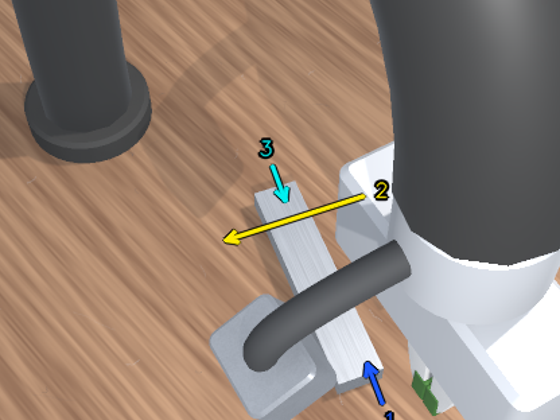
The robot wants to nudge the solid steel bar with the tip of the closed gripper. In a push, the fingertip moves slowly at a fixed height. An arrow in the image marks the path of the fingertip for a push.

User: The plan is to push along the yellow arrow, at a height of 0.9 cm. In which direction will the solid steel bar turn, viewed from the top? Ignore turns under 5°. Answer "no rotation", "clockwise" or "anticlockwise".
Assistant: anticlockwise
